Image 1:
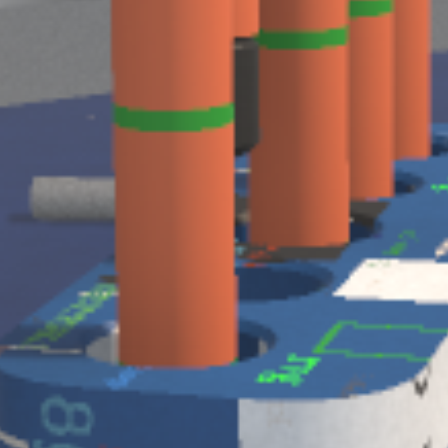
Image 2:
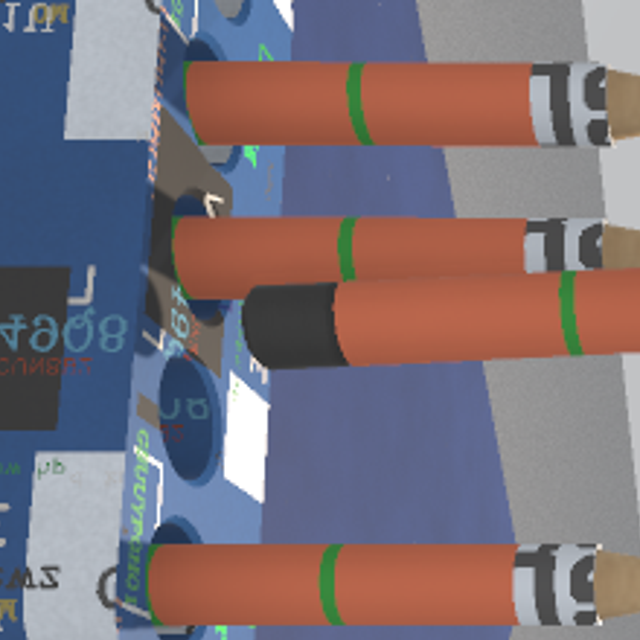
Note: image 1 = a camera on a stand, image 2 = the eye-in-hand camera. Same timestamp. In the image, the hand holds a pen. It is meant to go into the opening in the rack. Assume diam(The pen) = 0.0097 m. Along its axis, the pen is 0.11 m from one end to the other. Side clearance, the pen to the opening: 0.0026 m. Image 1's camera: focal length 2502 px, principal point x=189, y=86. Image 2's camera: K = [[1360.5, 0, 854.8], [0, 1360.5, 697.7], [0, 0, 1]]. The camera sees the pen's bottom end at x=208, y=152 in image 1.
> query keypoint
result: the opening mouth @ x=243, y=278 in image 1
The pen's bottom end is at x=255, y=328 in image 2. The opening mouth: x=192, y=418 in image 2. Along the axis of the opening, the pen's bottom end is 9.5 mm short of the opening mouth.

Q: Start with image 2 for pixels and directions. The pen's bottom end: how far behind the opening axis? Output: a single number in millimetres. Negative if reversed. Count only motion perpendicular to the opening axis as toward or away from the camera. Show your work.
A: Image 2: leading end at x=255, y=328, opening at x=192, y=418
Image 1: leading end at x=208, y=152, opening at x=243, y=278
Let g be the gap along the axis, d the offset away from image 2's camera, and s the offset downward in image 2
s ≈ -10.5 mm
In image 2 it looks 7.7 mm out along the axis: 0.91 g + 0.42 d + 0.01 s = 7.7
In image 1 it looks -3.1 mm across the axis (right is positive): 0.99 d + 0.12 s = -3.1
Solving: g = 9.4 mm, d = -1.9 mm
Answer: -1.9
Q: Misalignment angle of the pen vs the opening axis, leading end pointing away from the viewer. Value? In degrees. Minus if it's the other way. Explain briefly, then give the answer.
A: Leading end at x=255, y=328
30 mm back along its center line: x=510, y=316
If it were straight, that would be at x=511, y=329
The difference has a component of 0.0 px away from the viewer
At about 1.97 px/mm, that's 0.0 / 1.97 = 0.0 mm
Its rear end leans asin(0.0 / 30) = 0° that way
Answer: 0
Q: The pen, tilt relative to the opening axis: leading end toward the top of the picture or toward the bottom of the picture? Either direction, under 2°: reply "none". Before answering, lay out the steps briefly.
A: Leading end at x=255, y=328
30 mm back along its center line: x=510, y=316
If it were straight, that would be at x=511, y=329
The difference has a component of 12.6 px toward the top of the picture
At about 8.78 px/mm, that's 12.6 / 8.78 = 1.4 mm
Its rear end leans asin(1.4 / 30) = 3° that way, so its leading end points toward the bottom of the picture
Answer: Down
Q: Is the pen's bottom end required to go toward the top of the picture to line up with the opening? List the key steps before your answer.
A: Leading end at x=255, y=328, opening at x=192, y=418
Gap along the axis ≈ 9.5 mm
Pushed straight in, it lands at x=174, y=328
Its miss has a component of 90.6 px toward the top of the picture
Scale that way ≈ 8.66 px/mm
Offset = 90.6 / 8.66 = 10.5 mm
Answer: No
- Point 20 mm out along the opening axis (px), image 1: x=240, y=57
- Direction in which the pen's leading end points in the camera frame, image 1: [0.02, 0.99, 0.13]
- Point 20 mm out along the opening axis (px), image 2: x=358, y=418
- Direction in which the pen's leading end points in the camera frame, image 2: [-1.00, 0.05, -0.01]
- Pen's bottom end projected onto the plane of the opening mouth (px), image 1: x=209, y=251
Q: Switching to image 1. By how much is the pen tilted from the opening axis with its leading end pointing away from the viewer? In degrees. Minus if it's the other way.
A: -3
